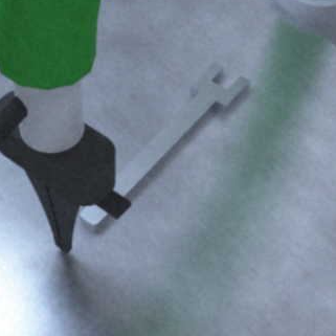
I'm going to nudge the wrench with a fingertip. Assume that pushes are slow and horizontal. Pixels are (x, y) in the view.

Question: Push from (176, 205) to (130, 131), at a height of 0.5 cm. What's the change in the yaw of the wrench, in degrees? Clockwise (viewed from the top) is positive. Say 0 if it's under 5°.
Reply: 27
